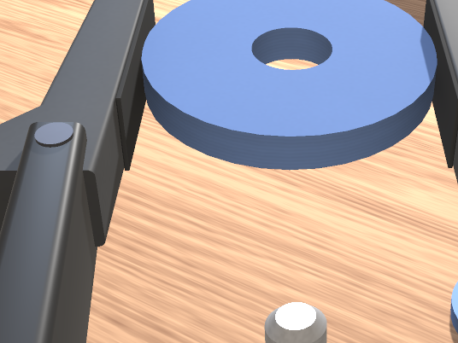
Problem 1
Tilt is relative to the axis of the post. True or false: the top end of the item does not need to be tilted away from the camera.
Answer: False

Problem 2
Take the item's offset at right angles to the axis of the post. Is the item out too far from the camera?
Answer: Yes

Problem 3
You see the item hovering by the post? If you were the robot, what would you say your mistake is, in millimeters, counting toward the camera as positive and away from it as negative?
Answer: -6.3 mm
